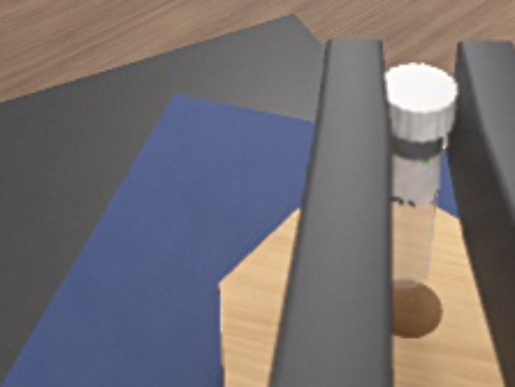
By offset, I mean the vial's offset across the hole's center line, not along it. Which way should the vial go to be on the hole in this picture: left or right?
right
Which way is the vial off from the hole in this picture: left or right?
left
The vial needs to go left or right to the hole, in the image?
Right
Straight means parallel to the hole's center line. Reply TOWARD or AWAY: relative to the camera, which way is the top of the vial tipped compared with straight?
AWAY
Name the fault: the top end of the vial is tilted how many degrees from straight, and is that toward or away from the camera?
1.6 degrees away from the camera
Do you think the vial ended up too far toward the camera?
No
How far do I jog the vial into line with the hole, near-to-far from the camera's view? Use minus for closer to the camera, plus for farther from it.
-1 mm
